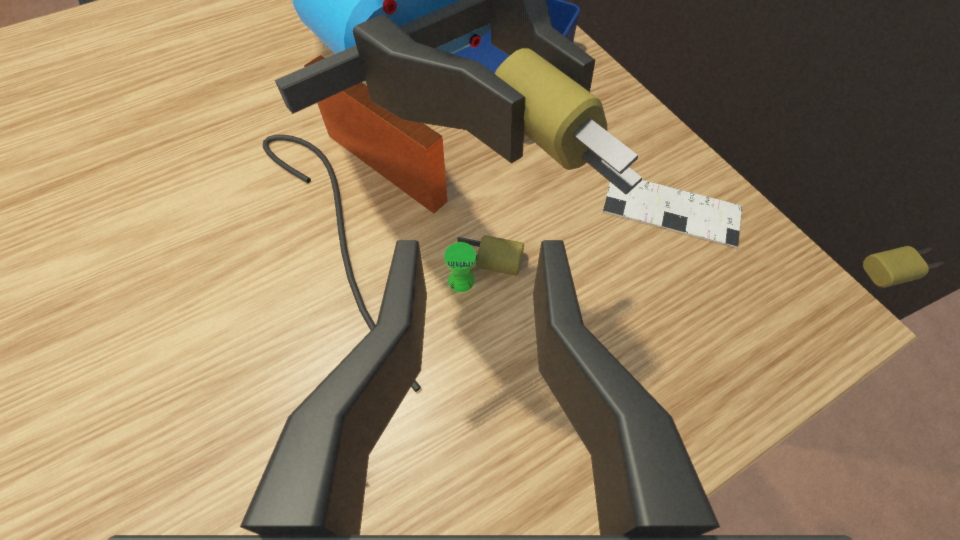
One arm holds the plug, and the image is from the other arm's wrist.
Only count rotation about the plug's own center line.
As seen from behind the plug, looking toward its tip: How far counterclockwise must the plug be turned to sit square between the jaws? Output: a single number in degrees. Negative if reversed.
25

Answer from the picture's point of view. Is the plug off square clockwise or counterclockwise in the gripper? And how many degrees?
counterclockwise, 25°

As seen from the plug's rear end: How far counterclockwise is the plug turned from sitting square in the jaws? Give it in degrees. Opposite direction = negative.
-25

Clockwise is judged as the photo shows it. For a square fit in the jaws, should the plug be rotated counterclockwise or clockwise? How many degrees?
clockwise, 25°
